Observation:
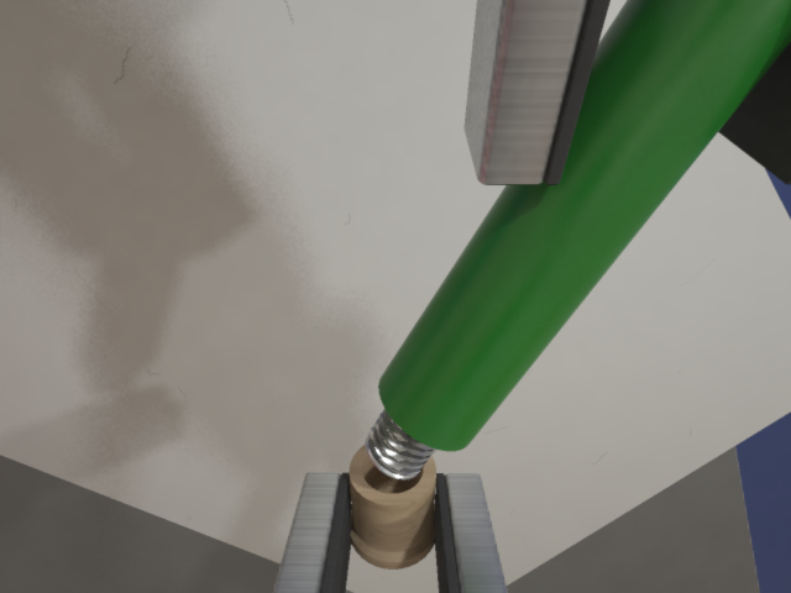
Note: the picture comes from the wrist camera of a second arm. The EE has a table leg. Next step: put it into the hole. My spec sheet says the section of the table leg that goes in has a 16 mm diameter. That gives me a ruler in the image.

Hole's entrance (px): [392, 467]
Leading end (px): [392, 453]
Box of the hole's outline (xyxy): [362, 444, 423, 493]
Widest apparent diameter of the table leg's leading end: 60 px
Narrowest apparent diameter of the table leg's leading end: 40 px
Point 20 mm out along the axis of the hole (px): [392, 410]
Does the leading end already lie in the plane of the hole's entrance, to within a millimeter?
No
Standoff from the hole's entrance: 11.8 mm
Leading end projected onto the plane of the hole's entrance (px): [392, 486]
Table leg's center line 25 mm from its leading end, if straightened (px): [391, 370]
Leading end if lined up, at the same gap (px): [392, 435]
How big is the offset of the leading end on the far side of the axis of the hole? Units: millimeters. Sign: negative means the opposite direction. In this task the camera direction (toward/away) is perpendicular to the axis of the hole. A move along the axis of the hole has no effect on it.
-6.1
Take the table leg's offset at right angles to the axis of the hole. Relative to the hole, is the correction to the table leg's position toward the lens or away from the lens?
Away from the lens
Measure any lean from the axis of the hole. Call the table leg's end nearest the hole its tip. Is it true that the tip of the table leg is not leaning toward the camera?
Yes
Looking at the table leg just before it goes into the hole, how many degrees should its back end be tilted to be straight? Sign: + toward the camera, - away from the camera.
-2°
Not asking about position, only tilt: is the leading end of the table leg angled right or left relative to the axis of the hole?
Left
